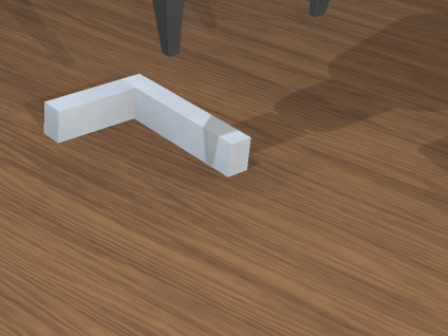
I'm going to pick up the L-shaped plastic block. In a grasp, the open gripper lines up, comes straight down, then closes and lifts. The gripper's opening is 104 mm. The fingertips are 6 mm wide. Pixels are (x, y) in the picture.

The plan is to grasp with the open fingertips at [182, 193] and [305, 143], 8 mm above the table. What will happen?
The fingers miss it, and close on air.
